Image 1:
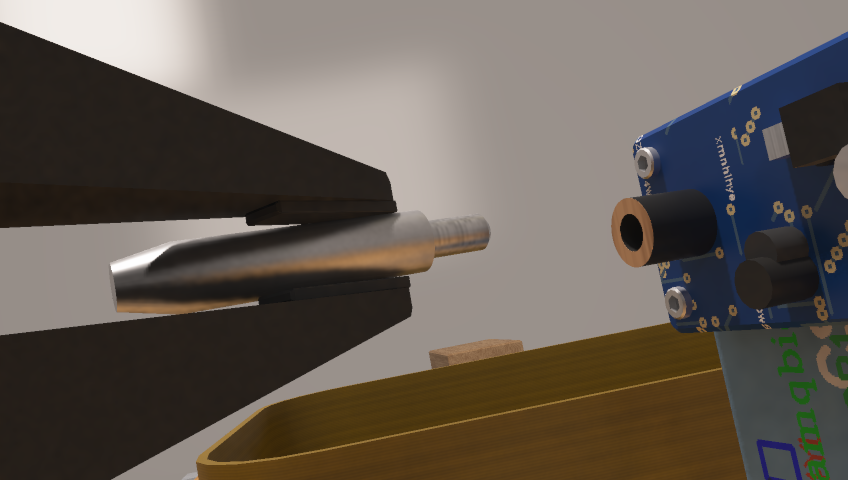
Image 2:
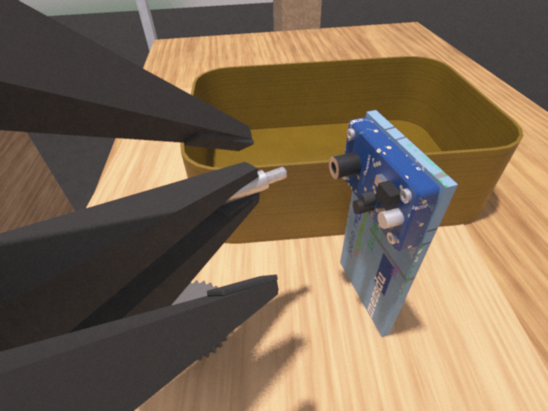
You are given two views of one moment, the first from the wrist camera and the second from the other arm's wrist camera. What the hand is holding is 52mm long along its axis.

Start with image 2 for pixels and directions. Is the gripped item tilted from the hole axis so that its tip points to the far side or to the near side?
far side

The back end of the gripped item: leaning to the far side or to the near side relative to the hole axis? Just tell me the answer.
near side

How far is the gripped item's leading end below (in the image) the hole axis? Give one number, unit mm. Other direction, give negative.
-3.0

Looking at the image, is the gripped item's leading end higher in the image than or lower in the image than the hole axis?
higher

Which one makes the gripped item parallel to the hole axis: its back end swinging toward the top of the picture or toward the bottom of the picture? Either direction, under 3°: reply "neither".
up

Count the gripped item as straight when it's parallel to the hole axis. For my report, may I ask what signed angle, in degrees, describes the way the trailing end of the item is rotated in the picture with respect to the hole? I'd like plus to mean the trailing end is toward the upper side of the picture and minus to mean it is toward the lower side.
-6.9°

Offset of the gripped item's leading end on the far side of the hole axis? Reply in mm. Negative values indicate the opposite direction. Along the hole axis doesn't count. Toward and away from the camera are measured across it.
-2.4
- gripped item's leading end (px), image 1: (483, 231)
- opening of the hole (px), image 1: (631, 232)
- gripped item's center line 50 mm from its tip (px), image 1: (128, 285)
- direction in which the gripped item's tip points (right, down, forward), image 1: [0.87, -0.13, 0.47]
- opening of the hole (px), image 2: (333, 167)
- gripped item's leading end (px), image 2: (285, 171)
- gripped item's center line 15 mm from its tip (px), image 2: (256, 182)
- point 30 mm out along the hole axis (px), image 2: (275, 180)
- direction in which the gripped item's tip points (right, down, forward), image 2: [0.89, -0.34, 0.30]
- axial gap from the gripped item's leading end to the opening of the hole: 25.1 mm
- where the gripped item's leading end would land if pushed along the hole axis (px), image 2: (334, 161)
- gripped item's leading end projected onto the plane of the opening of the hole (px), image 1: (626, 209)
